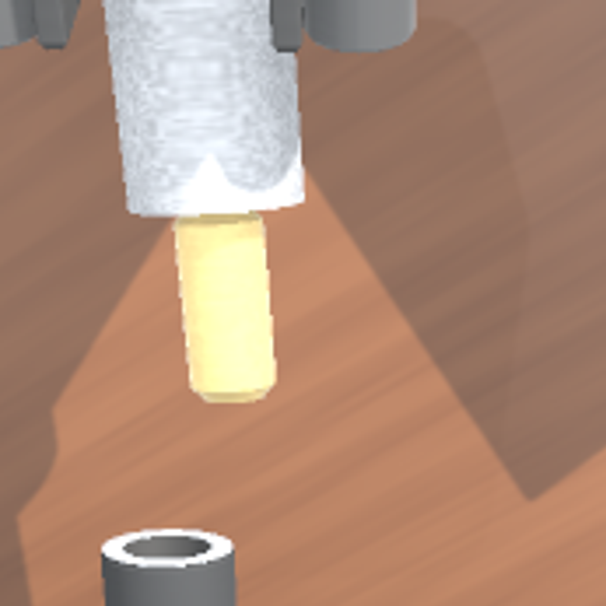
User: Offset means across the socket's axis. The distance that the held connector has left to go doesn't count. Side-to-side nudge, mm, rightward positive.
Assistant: -4.9 mm

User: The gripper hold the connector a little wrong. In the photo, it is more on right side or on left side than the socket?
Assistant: Right side

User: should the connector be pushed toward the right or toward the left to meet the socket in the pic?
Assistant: toward the left

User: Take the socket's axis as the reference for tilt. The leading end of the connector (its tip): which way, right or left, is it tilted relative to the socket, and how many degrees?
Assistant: Right, 3°

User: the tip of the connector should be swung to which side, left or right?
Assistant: left
